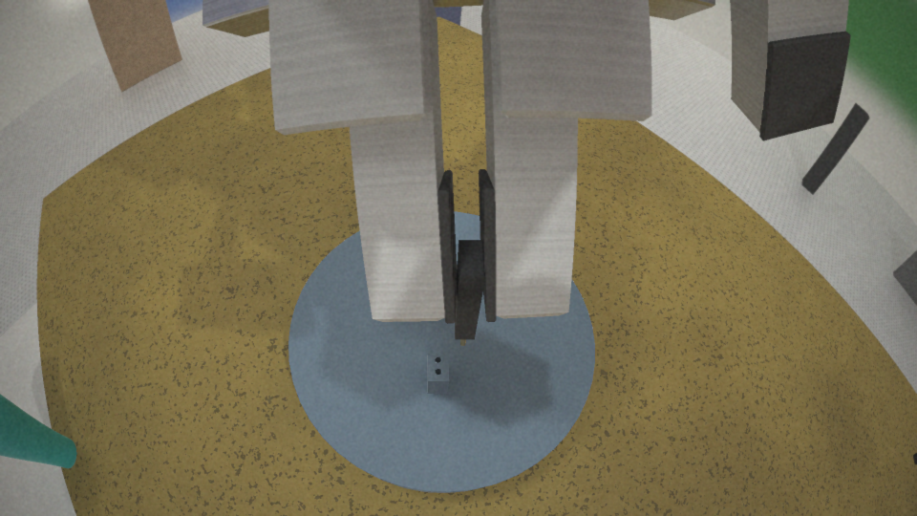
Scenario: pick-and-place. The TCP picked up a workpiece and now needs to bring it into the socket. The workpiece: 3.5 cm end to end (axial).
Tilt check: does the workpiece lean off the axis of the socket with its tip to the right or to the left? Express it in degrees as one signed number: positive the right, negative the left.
+2
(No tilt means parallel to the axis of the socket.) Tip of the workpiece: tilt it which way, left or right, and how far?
2° to the left
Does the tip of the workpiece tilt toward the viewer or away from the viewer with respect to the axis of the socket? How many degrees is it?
away, 1°
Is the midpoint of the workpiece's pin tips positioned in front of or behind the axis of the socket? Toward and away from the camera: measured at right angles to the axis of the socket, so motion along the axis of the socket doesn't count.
behind
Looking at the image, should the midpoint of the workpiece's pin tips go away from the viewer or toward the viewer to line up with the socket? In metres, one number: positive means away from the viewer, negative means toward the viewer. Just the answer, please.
-0.0037
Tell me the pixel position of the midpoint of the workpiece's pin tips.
(462, 337)
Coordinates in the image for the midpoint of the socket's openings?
(438, 365)
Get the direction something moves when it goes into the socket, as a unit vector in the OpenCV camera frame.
[-0.09, 0.59, 0.81]
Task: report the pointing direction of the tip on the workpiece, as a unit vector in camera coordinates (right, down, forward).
[-0.04, 0.57, 0.82]
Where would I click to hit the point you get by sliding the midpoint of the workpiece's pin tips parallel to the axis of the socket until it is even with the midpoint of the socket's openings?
(458, 356)
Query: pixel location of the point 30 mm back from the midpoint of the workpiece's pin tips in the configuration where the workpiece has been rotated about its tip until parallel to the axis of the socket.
(477, 271)
